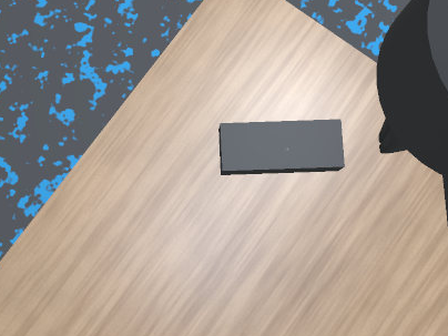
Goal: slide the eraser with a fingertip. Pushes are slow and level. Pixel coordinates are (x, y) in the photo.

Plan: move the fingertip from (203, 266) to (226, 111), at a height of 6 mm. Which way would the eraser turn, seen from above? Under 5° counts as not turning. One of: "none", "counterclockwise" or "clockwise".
clockwise
